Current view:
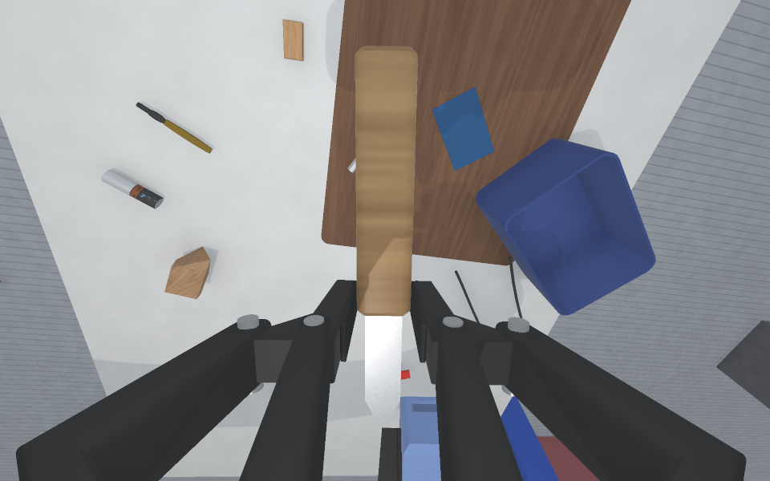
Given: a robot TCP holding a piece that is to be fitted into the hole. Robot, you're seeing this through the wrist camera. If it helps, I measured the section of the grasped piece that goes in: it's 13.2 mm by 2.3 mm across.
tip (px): (382, 416)
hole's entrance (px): (431, 406)
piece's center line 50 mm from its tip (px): (383, 292)
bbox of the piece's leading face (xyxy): [374, 415, 390, 418]
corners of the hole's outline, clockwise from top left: (412, 402), (449, 402), (451, 411), (413, 410)
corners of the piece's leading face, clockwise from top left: (374, 415), (390, 415), (390, 418), (374, 417)
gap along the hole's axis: 2 mm
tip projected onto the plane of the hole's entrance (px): (382, 422)

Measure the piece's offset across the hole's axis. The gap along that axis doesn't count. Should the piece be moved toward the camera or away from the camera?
away from the camera

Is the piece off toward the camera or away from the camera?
toward the camera

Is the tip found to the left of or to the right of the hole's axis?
left

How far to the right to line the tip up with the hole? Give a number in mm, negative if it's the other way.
+19
